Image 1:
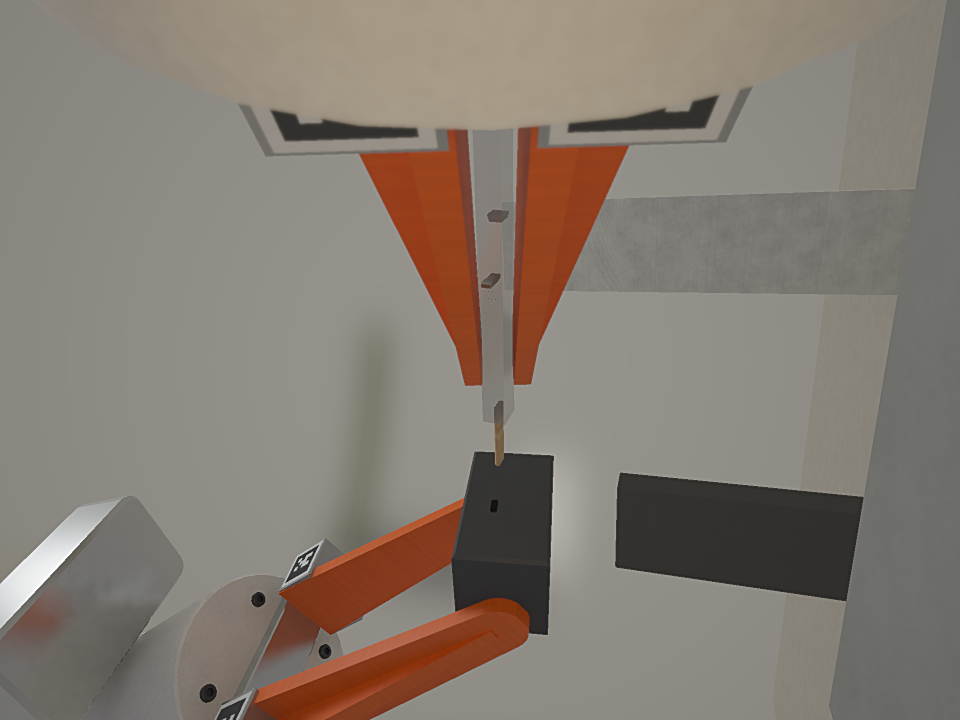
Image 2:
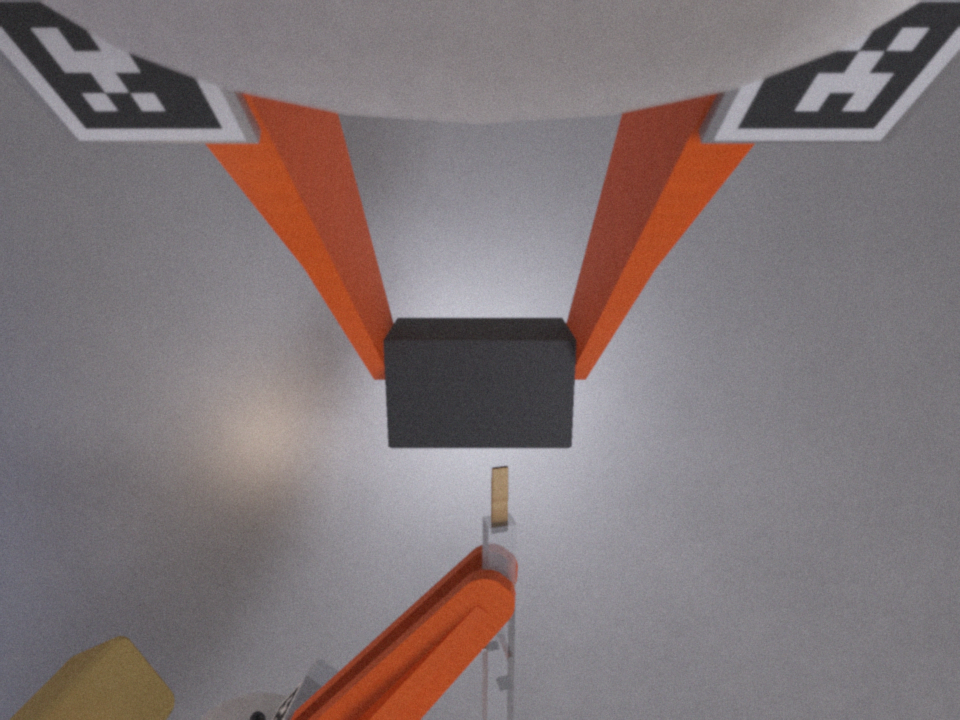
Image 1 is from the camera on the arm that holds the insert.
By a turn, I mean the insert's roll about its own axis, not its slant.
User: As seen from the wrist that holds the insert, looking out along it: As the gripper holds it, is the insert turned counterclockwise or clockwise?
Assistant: Clockwise
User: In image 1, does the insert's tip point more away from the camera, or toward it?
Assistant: Away
